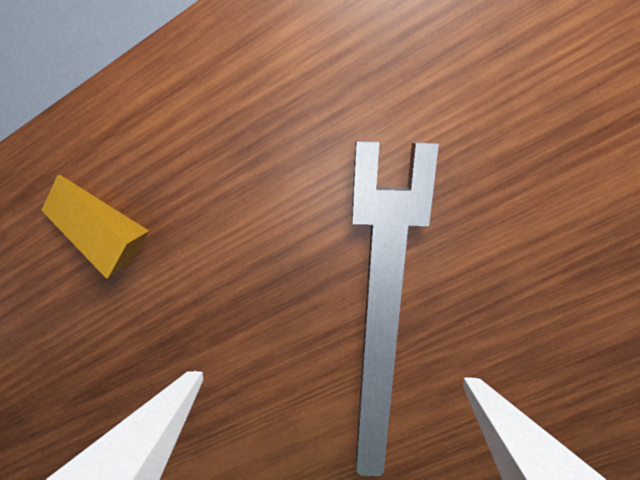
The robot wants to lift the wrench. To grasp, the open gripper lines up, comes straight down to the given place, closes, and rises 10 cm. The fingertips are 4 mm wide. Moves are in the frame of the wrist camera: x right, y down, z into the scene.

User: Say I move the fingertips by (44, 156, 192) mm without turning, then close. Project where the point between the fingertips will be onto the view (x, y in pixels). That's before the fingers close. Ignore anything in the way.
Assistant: (371, 466)

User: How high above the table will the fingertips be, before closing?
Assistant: 11 mm

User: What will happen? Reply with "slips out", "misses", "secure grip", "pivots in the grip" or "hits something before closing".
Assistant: pivots in the grip

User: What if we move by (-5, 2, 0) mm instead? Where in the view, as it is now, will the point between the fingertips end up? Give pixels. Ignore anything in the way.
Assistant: (319, 382)

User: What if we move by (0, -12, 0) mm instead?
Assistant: (331, 348)

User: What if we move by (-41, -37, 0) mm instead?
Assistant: (228, 284)

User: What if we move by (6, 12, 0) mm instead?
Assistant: (346, 409)

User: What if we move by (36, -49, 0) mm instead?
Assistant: (422, 254)

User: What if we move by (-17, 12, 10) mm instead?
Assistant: (291, 397)

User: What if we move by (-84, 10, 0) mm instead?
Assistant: (117, 403)

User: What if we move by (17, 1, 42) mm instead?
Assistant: (362, 349)
